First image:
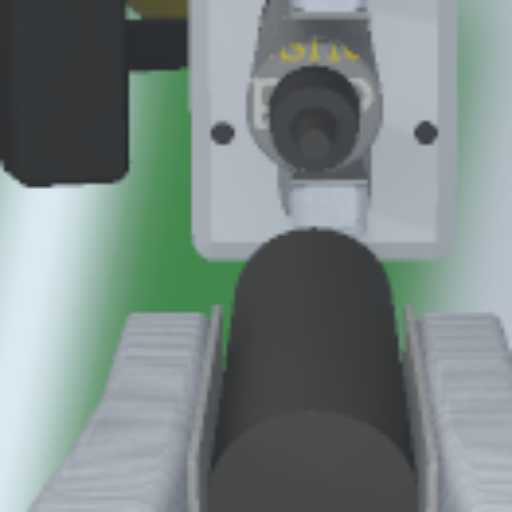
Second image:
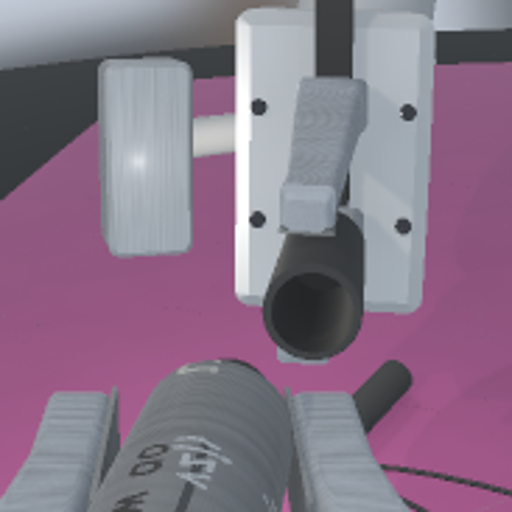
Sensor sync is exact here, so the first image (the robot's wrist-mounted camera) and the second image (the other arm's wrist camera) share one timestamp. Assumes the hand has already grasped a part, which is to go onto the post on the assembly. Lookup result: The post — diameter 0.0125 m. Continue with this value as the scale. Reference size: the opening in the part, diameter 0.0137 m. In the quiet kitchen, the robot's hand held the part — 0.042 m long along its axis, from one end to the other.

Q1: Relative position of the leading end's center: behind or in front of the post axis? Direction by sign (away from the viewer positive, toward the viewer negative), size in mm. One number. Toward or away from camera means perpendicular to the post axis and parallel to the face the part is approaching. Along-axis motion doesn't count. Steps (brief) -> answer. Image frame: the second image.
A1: The second image: leading end at (312, 313), post at (236, 379)
The first image: leading end at (313, 301), post at (314, 144)
Let g be the gap along the axis, d the offset away from the second image's camera, and s the offset to the right in the second image
s ≈ 8.2 mm
In the second image it looks 14.4 mm out along the axis: 0.39 g - 0.92 d + 0.07 s = 14.4
In the first image it looks -0.1 mm across the axis (right is positive): 0.97 d + 0.23 s = -0.1
Solving: g = 30.6 mm, d = -2.0 mm
Answer: -2.0
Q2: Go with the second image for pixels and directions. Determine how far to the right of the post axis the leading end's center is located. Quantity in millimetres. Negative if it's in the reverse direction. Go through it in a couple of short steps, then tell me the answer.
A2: Leading end at (312, 313), post at (236, 379)
Gap along the axis ≈ 30.3 mm
Pushed straight on, it lands at (298, 382)
Its miss has a component of 60.4 px to the right
Scale that way ≈ 7.36 px/mm
Offset = 60.4 / 7.36 = 8.2 mm
Answer: 8.2
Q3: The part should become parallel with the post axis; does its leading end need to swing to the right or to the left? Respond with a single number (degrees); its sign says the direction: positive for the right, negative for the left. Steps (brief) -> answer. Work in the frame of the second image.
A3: Leading end at (312, 313)
30 mm back along its center line: (321, 264)
If it were straight, that would be at (321, 264)
The difference has a component of 0.0 px to the left
At about 5.22 px/mm, that's 0.0 / 5.22 = 0.0 mm
Its tail end leans asin(0.0 / 30) = 0° that way
Answer: 0
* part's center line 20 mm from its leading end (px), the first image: (313, 383)
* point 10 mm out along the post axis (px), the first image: (314, 167)
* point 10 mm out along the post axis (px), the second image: (245, 354)
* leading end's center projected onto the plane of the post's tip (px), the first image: (313, 209)
